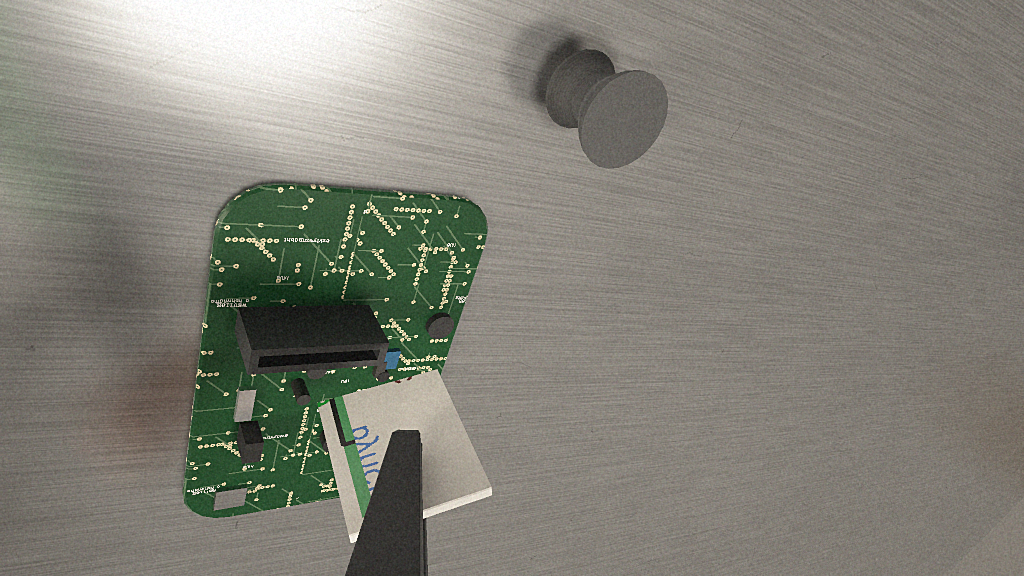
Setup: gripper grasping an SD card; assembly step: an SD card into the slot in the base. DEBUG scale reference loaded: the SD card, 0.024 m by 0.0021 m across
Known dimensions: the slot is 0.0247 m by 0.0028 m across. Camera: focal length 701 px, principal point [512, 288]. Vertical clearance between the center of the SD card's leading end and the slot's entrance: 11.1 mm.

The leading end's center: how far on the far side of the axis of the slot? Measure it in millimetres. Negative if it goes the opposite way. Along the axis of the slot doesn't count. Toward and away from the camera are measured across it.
3.4
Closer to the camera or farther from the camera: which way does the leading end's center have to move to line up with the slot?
closer
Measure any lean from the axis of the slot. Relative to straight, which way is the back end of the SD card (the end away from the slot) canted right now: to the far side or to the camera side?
Camera side
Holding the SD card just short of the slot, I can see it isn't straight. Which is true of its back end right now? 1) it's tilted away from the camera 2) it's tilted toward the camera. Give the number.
2
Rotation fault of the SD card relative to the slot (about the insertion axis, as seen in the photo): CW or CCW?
CCW
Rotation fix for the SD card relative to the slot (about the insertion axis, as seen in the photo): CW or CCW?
CW
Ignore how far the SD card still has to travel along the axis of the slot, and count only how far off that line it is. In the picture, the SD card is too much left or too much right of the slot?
Too much right
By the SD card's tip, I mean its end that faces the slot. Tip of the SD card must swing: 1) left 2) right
1
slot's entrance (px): [321, 358]
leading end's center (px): [379, 388]
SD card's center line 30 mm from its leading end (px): [420, 505]
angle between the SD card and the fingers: 22 deg
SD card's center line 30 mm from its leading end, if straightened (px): [436, 507]
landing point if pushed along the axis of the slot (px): [362, 353]
